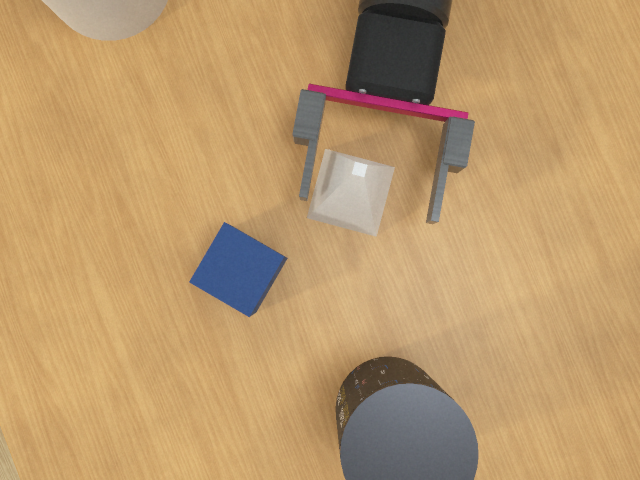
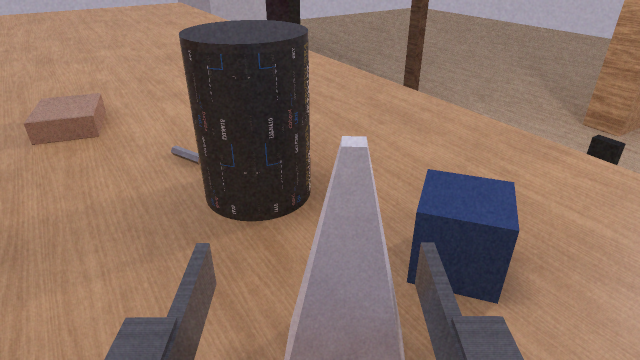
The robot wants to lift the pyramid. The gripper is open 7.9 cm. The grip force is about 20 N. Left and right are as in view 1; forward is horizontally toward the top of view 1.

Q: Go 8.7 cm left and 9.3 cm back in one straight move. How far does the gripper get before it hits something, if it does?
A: About 3.9 cm
